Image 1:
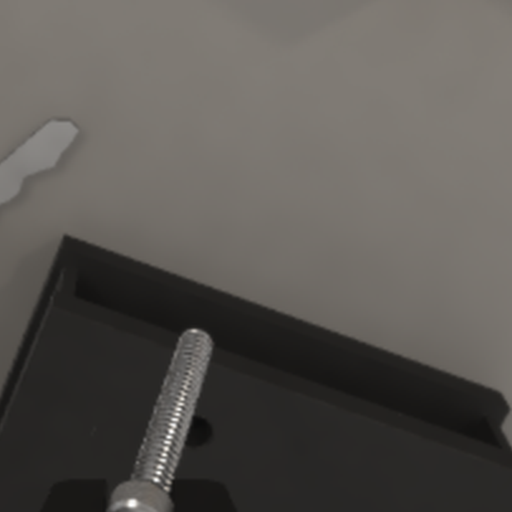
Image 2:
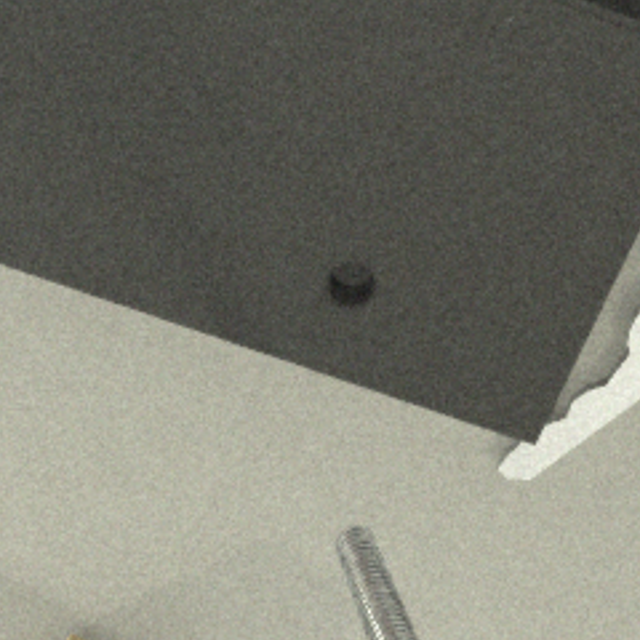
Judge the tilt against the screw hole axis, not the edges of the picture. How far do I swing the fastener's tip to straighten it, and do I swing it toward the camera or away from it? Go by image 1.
6°, away from the camera

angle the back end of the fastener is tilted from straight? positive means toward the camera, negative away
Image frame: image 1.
-6°

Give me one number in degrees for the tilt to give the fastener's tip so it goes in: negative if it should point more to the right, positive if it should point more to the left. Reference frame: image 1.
+15°

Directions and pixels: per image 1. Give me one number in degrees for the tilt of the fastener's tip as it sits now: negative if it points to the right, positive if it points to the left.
-15°

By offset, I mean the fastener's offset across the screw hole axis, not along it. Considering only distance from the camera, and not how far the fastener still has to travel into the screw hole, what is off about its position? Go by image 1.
It is too close to the camera

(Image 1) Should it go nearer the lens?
No

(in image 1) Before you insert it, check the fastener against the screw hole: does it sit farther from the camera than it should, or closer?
Closer
